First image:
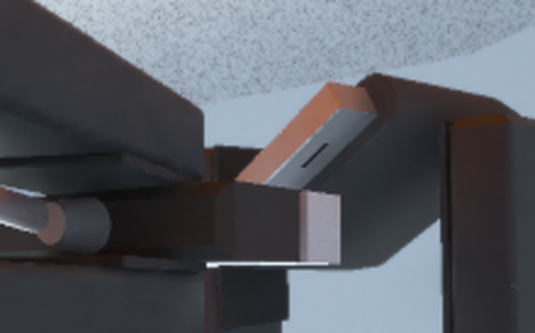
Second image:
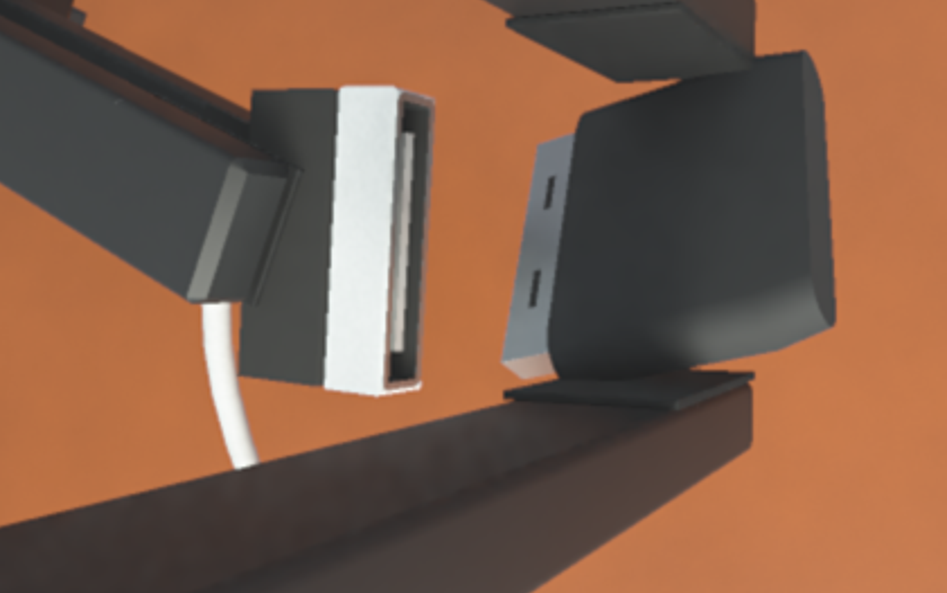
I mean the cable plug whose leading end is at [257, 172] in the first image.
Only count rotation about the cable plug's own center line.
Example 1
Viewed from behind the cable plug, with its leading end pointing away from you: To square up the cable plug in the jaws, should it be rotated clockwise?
No
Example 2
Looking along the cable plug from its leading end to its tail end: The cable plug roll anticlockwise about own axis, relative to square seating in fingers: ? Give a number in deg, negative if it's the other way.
+31
